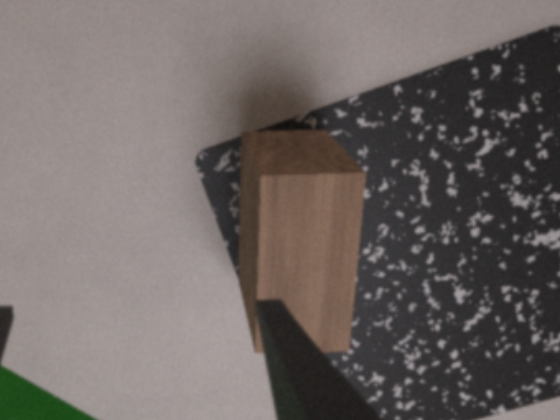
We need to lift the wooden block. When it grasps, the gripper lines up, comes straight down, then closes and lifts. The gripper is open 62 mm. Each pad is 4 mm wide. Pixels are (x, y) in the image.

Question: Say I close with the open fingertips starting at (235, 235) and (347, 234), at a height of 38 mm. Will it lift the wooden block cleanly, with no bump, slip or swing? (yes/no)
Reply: yes
